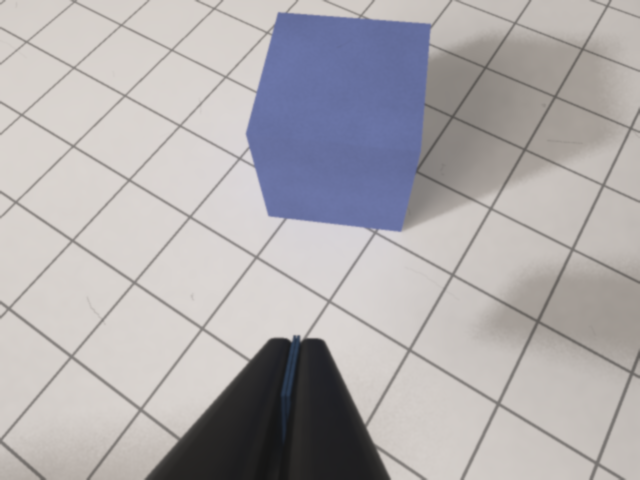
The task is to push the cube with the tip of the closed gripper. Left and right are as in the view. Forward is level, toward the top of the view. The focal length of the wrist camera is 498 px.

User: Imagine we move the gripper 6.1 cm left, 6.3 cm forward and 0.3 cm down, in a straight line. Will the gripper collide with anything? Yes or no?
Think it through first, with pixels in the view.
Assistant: Path of the gripper's tip: (297, 368) to (93, 155)
Height above the table: 3.8 cm to 3.5 cm
Nothing is in the way.
Answer: No
